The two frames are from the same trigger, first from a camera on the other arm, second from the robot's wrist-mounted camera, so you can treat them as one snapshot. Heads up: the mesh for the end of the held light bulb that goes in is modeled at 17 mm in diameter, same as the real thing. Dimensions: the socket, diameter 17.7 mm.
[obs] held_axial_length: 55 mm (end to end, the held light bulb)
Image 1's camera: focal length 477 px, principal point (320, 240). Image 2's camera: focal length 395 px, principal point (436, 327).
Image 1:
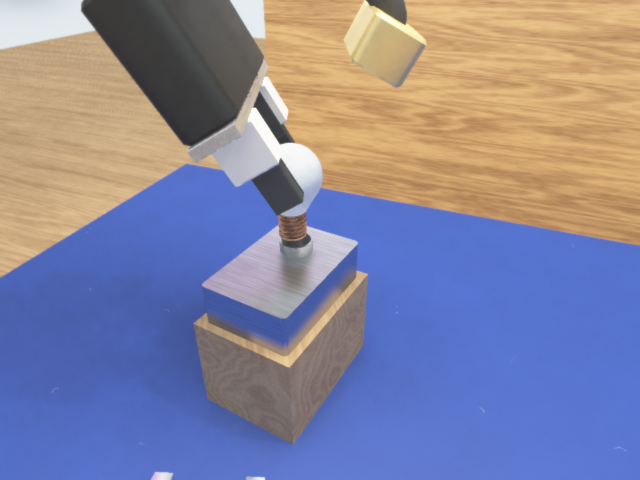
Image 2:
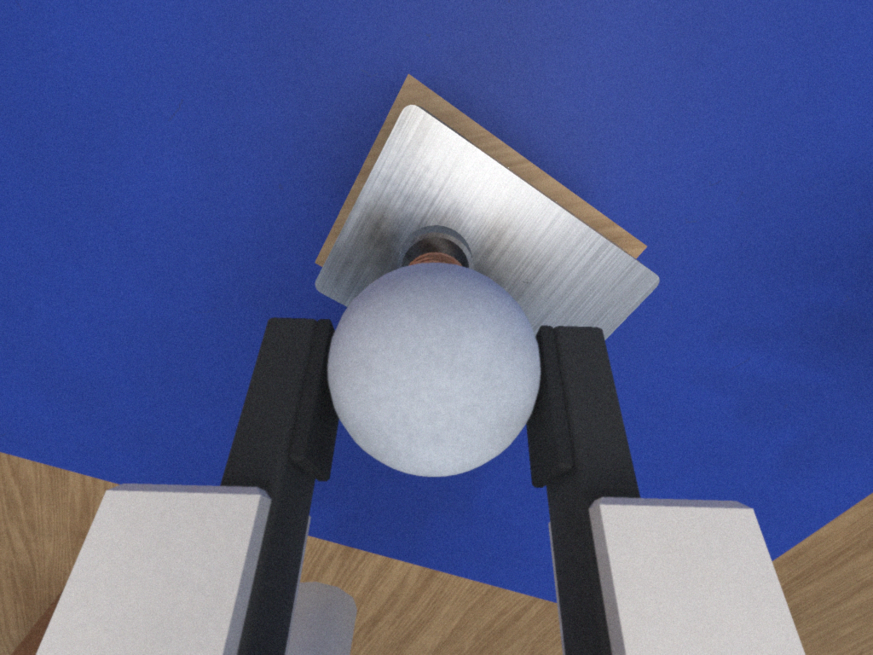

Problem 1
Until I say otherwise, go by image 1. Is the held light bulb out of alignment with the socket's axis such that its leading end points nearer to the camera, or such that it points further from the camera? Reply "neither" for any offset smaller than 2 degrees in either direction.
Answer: neither
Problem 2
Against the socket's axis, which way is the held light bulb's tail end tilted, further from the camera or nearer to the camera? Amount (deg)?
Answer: 1 degree nearer
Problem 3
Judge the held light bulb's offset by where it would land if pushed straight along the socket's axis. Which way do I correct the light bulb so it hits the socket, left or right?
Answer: right
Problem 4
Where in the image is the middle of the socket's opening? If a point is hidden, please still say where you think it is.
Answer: (296, 239)
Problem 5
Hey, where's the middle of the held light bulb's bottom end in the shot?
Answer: (292, 234)
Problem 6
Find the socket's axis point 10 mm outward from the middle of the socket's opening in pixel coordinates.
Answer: (295, 224)
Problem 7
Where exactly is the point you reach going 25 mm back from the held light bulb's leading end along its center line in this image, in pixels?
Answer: (291, 196)
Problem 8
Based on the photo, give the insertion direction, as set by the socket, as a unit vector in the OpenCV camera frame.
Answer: [0.00, 0.85, 0.53]
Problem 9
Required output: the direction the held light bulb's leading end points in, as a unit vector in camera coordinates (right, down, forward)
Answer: [0.00, 0.84, 0.54]
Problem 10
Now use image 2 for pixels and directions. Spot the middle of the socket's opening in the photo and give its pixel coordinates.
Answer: (435, 270)
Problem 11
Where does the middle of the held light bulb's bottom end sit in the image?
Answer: (435, 282)
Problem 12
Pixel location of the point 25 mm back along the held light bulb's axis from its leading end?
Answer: (434, 329)
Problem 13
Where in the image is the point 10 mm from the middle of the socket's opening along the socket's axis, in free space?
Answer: (434, 285)
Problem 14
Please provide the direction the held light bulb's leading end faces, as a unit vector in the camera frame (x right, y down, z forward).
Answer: [0.00, -0.48, 0.88]
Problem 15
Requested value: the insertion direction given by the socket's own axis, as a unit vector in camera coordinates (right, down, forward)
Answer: [0.01, -0.48, 0.88]
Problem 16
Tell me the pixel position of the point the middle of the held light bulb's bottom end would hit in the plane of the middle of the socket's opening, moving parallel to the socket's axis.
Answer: (435, 277)
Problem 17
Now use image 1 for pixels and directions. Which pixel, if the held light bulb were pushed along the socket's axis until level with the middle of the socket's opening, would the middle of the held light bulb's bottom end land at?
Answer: (293, 239)
